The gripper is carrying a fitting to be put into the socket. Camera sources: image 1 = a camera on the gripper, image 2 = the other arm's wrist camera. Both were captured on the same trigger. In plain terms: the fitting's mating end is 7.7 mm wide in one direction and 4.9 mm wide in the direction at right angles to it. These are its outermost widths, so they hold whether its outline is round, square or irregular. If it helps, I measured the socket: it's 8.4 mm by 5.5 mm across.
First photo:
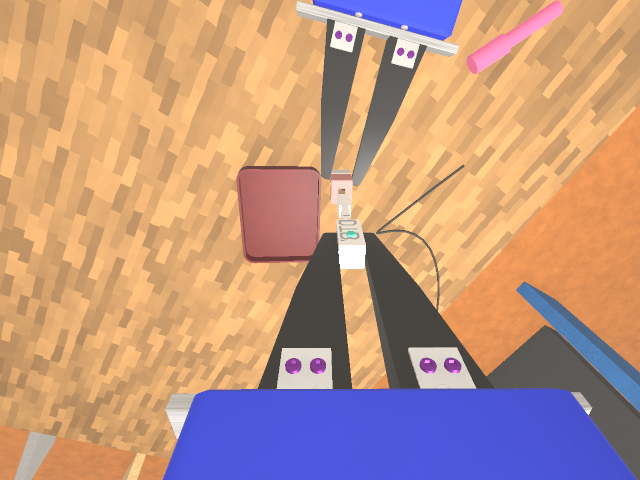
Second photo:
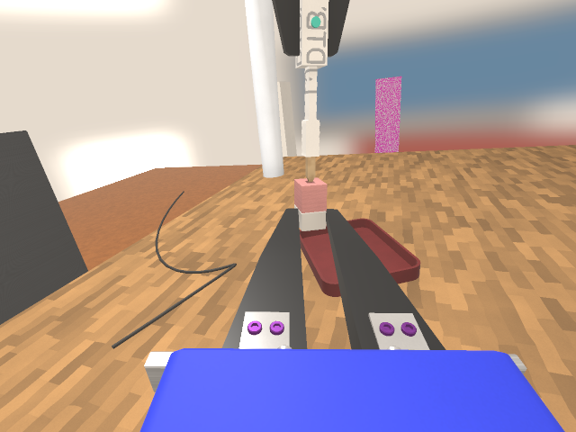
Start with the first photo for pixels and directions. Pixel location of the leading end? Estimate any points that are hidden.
(341, 192)
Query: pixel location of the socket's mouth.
(341, 192)
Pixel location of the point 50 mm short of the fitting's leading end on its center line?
(345, 218)
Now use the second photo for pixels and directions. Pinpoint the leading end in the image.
(310, 181)
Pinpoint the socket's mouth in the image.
(310, 181)
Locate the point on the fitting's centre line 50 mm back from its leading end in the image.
(310, 101)
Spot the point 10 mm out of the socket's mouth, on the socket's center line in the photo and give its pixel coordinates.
(310, 166)
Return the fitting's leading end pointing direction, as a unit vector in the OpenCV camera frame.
[0.02, 0.93, 0.36]
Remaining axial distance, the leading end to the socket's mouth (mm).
0.2 mm
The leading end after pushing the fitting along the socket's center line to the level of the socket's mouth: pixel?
(310, 181)
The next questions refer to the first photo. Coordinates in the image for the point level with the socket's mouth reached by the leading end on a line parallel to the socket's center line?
(341, 192)
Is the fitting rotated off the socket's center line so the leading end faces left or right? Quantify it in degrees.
0.0°
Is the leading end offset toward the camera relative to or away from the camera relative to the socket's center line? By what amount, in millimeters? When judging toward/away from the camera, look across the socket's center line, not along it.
0.0 mm
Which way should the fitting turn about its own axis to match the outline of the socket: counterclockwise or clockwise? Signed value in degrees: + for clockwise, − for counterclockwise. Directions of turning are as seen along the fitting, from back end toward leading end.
0.0
